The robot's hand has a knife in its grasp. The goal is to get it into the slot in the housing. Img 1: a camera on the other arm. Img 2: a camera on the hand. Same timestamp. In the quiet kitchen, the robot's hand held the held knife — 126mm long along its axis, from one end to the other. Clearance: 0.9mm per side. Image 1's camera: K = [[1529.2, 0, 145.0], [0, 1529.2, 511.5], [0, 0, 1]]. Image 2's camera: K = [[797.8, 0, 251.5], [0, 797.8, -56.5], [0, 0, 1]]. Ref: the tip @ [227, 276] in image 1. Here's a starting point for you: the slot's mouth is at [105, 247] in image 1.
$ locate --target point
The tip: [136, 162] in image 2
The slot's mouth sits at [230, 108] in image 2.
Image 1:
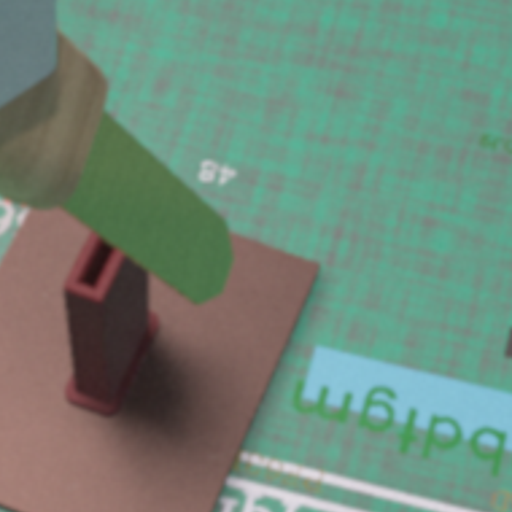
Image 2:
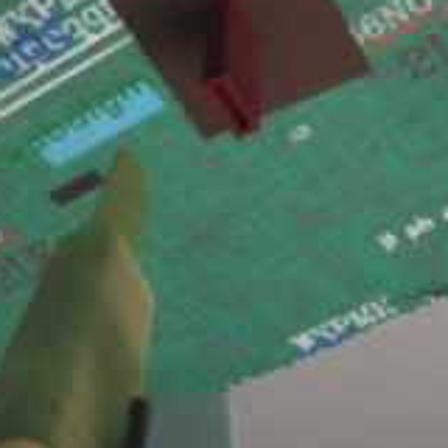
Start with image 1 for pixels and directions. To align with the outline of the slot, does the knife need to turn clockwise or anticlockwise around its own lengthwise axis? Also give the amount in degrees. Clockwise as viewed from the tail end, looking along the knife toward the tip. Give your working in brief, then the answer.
Across its tip, its midline runs from [221, 293] to [232, 259]
Matched to the slot, that would run from [221, 293] to [232, 259]
So it's rolled about 0°
Answer: 0 degrees

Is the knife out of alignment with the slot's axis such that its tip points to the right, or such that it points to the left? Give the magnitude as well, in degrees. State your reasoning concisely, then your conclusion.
Tip at [227, 276]
50 mm back along its center line: [103, 176]
If it were straight, that would be at [241, 80]
The difference has a component of 137.7 px to the left
At about 7.44 px/mm, that's 137.7 / 7.44 = 18.5 mm
Its tail end leans asin(18.5 / 50) = 22° that way, so its tip points to the right
Answer: 22 degrees right

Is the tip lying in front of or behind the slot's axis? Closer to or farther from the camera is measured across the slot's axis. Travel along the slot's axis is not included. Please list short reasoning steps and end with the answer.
Image 1: tip at [227, 276], slot at [105, 247]
Image 2: tip at [136, 162], slot at [230, 108]
Let g be the gap along the axis, d the offset away from image 1's camera, and s the offset to the right in image 1
s ≈ 20.6 mm
In image 1 it looks -5.9 mm out along the axis: 0.54 g + 0.84 d - 0.06 s = -5.9
In image 2 it looks -23.1 mm across the axis (right is positive): 0.79 d - 0.61 s = -23.1
Solving: g = 12.1 mm, d = -13.3 mm
Answer: In front

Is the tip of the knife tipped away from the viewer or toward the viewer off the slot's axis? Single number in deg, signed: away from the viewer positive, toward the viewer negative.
15

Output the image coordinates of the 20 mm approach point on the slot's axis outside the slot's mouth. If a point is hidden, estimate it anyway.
[101, 180]

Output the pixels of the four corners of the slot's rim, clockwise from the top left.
[116, 209], [130, 214], [94, 286], [79, 280]

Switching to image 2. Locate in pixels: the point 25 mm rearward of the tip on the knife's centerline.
[127, 195]

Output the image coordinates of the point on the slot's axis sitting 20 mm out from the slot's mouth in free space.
[228, 161]

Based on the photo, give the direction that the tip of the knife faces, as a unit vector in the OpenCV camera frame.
[-0.06, -0.02, 1.00]

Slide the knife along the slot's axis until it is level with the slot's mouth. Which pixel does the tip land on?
[142, 130]

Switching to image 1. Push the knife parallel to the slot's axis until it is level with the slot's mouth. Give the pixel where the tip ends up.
[224, 313]
